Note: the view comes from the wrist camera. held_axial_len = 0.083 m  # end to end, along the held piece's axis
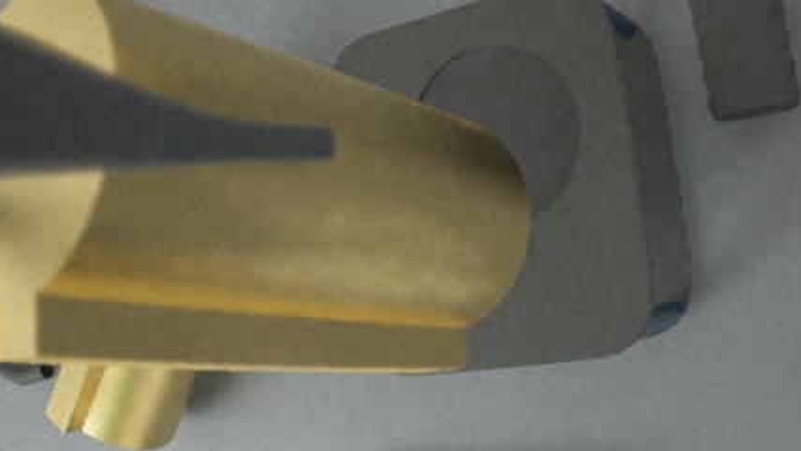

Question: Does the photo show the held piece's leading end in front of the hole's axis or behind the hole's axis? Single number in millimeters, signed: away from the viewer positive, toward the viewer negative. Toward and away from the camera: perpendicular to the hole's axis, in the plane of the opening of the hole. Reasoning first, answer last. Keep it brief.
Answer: Leading end at [435, 226], hole at [491, 136]
Gap along the axis ≈ 33.0 mm
Pushed straight in, it lands at [509, 225]
Its miss has a component of 25.3 px toward the viewer
Scale that way ≈ 4.34 px/mm
Offset = 25.3 / 4.34 = 5.8 mm
Final answer: -5.8
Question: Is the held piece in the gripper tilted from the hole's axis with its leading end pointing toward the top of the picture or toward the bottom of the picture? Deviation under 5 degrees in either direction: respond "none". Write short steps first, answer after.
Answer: Leading end at [435, 226]
50 mm back along its center line: [227, 181]
If it were straight, that would be at [258, 228]
The difference has a component of 41.8 px toward the top of the picture
At about 7.37 px/mm, that's 41.8 / 7.37 = 5.7 mm
Its rear end leans asin(5.7 / 50) = 7° that way, so its leading end points toward the bottom of the picture
Final answer: down
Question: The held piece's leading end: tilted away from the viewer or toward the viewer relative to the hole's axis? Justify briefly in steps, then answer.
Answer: If it were straight, the held piece would be seen about 28° from end-on
It's seen about 36° from end-on
Its rear end leans 36 - 28 = 8° away from the viewer, so its leading end points toward the viewer
Final answer: toward
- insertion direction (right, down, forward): [0.60, 0.02, 0.80]
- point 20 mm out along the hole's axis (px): [448, 128]
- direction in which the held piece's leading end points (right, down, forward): [0.69, 0.15, 0.71]
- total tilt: 10 degrees
